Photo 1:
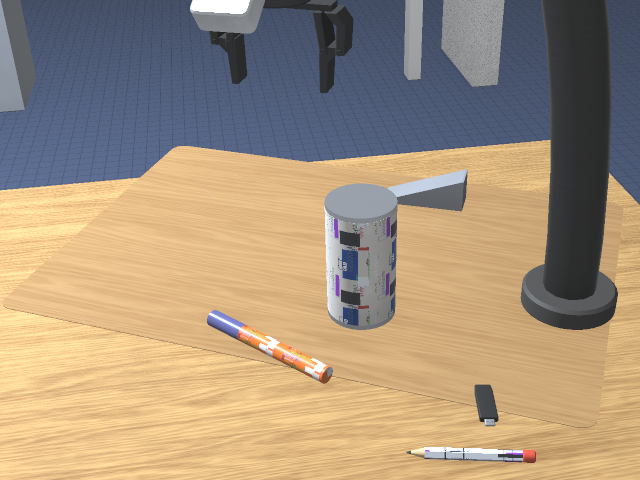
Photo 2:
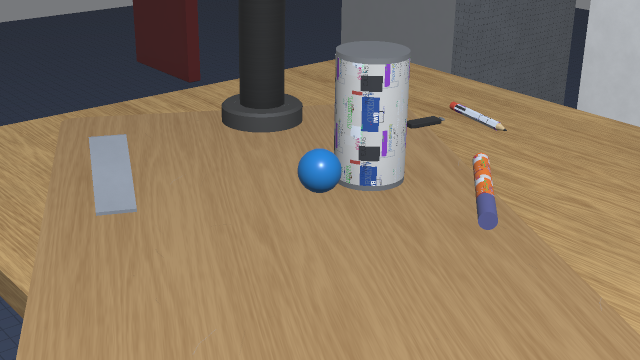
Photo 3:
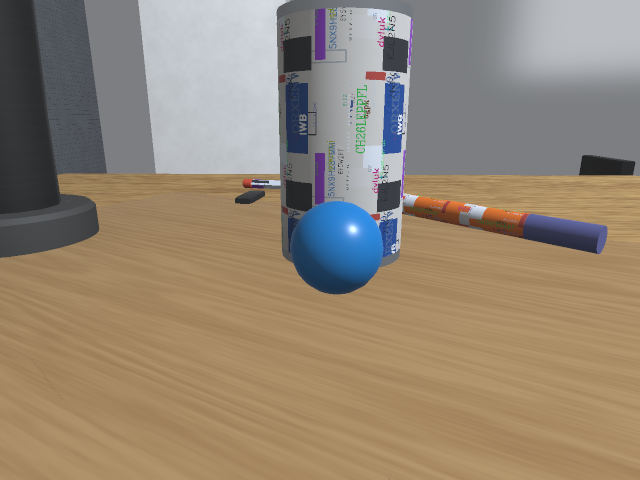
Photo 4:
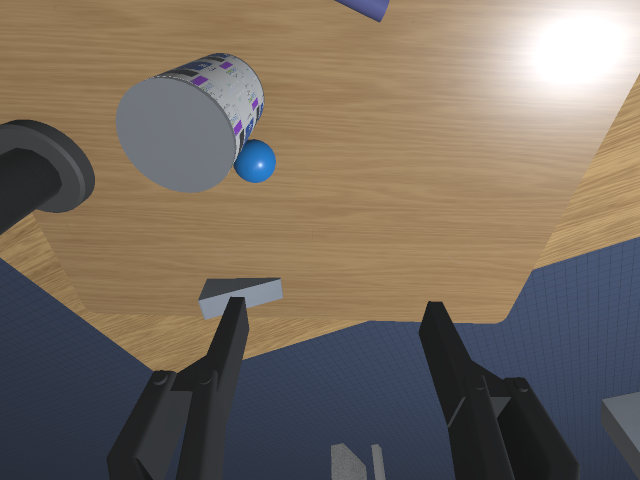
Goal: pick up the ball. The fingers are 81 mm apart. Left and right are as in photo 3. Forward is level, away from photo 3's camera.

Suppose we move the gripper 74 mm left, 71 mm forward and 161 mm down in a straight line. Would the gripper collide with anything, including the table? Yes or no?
Yes
